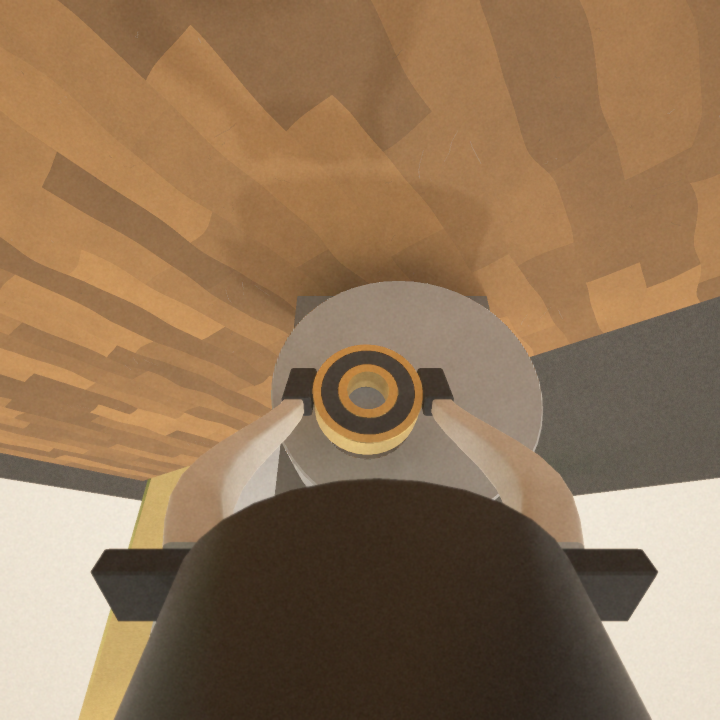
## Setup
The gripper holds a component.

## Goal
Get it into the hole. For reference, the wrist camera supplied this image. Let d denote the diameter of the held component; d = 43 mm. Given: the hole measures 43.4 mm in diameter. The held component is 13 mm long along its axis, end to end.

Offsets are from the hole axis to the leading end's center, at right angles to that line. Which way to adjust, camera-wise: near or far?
Far.
